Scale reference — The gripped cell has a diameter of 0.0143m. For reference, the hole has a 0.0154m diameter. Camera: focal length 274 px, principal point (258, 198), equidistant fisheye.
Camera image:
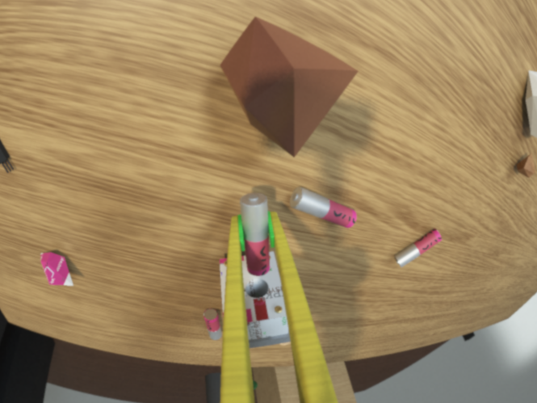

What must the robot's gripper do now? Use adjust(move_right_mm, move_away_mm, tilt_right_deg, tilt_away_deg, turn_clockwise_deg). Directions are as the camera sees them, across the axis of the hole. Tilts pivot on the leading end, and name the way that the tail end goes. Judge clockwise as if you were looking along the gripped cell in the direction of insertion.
adjust(-2.6, -4.1, -2, -8, 0)
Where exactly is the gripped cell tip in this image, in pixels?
(258, 268)
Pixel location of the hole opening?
(256, 288)
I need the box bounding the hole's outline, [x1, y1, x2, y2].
[245, 278, 268, 298]
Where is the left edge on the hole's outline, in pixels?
(245, 289)
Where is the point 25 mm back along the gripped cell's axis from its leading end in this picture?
(256, 237)
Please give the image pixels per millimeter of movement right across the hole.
1.5
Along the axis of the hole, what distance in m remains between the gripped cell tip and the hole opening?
0.0160 m
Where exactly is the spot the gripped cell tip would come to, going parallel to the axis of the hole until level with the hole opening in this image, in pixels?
(260, 282)
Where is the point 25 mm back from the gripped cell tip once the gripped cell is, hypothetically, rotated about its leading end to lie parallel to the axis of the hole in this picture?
(255, 241)
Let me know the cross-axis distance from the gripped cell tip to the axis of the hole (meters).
0.0049
